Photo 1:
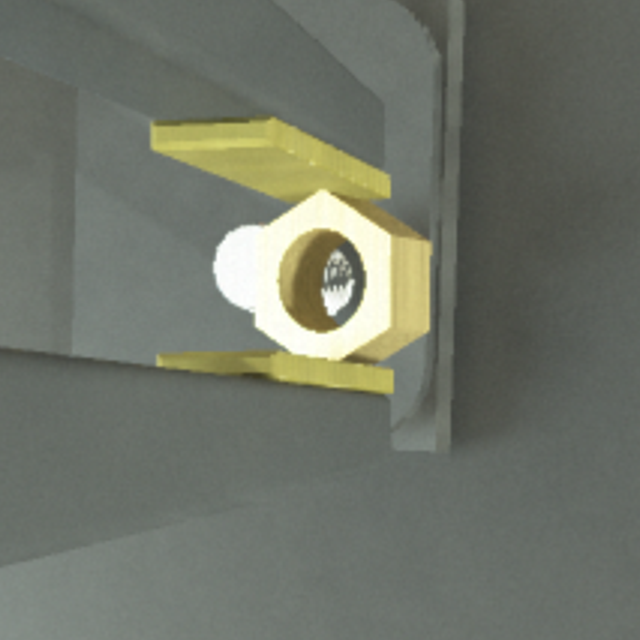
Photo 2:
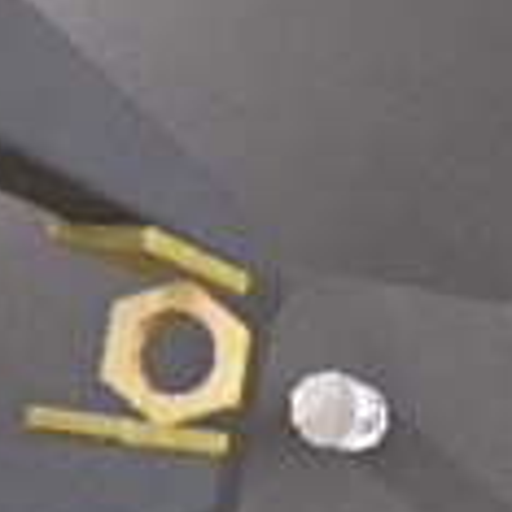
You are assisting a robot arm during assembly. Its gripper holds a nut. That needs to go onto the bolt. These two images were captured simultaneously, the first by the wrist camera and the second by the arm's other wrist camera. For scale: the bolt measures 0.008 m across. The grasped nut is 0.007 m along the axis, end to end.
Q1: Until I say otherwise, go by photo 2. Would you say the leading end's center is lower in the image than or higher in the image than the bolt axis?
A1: higher
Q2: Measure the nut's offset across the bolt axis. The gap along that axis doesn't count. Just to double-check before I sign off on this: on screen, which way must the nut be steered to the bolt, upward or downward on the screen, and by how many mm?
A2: Downward, 4.7 mm
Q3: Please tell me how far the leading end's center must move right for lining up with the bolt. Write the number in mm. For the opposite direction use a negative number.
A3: 13.5
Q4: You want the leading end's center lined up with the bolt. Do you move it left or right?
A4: right
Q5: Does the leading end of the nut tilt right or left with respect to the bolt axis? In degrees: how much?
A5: left, 10°
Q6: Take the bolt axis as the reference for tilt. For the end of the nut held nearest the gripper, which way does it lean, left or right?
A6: right
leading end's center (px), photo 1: (365, 285)
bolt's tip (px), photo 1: (252, 266)
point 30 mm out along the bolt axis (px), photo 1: (75, 226)
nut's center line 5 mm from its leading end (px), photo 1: (333, 282)
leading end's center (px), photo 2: (182, 359)
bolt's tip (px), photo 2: (327, 408)
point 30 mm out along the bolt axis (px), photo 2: (257, 387)
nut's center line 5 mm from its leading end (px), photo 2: (175, 354)
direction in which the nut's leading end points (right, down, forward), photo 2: [-0.08, -0.05, 1.00]
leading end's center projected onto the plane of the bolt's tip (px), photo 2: (203, 365)
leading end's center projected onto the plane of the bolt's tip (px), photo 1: (398, 293)
